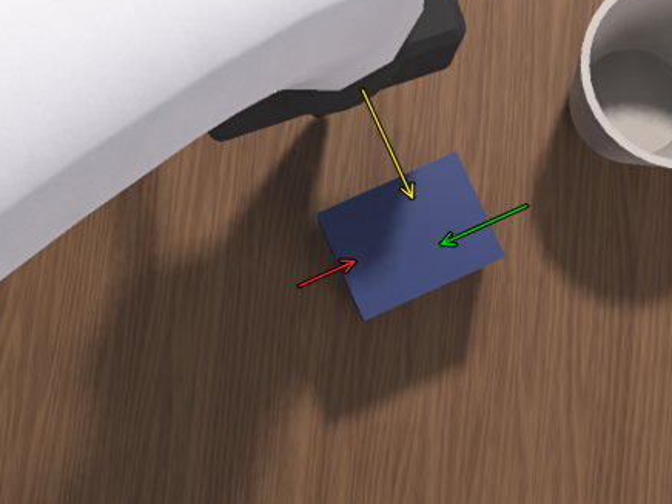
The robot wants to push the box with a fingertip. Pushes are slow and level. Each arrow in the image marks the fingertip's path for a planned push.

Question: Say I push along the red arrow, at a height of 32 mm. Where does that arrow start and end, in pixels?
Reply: From [298, 286] to [354, 261]

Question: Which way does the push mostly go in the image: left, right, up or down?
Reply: right

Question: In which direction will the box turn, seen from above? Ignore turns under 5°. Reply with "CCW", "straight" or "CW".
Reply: straight
